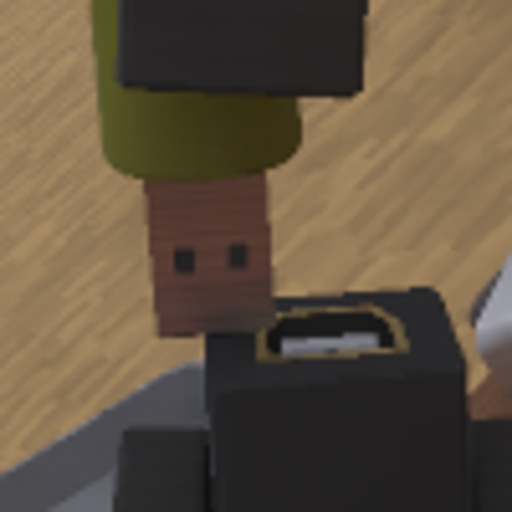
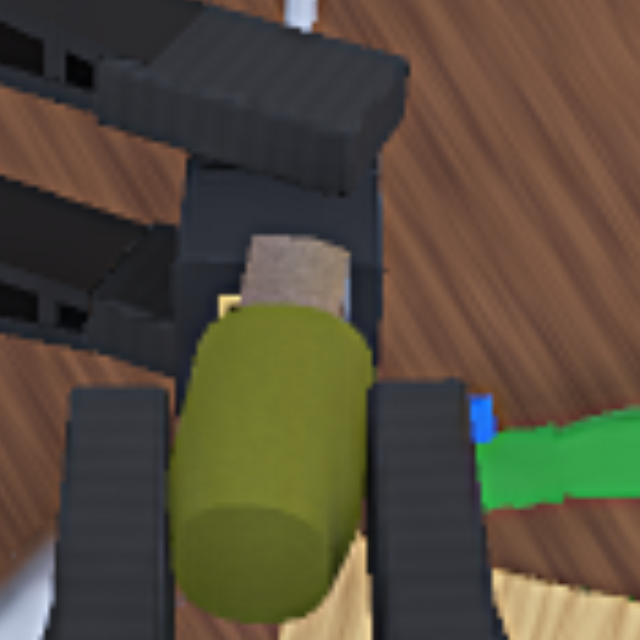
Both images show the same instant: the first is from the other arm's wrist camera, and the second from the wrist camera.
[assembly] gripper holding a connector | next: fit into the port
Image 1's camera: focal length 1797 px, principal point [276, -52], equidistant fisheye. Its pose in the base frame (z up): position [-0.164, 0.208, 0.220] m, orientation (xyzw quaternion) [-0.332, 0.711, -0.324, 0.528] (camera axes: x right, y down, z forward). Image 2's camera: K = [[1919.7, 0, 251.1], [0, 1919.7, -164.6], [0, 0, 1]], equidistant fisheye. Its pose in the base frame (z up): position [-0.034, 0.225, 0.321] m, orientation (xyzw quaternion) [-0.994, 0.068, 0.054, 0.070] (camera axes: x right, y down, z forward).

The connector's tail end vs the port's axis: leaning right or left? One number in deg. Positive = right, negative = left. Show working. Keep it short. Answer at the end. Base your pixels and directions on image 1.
Tip at [214, 314]
10 mm back along its center line: [204, 178]
If it were straight, that would be at [204, 174]
The difference has a component of 0.3 px right
At about 14.92 px/mm, that's 0.3 / 14.92 = 0.0 mm
Its tail end leans asin(0.0 / 10) = 0° that way
Final answer: 0

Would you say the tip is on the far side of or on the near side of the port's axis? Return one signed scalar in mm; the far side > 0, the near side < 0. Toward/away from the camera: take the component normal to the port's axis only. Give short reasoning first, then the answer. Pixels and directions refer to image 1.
Image 1: tip at [214, 314], port at [328, 332]
Image 2: tip at [302, 278], port at [276, 346]
Let g be the gap along the axis, d the offset away from image 1's camera, and s the offset to the right in image 1
s ≈ -7.7 mm
In image 1 it looks 1.7 mm out along the axis: 0.94 g + 0.35 d + 0.01 s = 1.7
In image 2 it looks 1.7 mm across the axis (right is positive): 1.0 d = 1.7
Solving: g = 1.3 mm, d = 1.7 mm
Final answer: +1.7

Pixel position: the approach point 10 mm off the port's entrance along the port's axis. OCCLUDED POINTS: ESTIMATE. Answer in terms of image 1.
[321, 192]

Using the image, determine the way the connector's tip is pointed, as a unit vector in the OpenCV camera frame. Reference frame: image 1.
[0.06, 0.97, 0.23]

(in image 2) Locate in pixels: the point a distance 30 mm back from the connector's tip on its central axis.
[256, 541]

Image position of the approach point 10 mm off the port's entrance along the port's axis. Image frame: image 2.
[273, 426]

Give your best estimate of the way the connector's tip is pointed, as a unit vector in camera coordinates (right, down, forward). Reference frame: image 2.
[0.12, -0.37, 0.92]

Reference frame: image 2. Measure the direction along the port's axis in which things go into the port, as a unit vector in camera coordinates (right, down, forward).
[0.04, -0.37, 0.93]

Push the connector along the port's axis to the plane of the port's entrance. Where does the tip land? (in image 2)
[302, 269]

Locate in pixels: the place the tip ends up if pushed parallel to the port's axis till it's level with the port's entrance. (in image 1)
[215, 330]
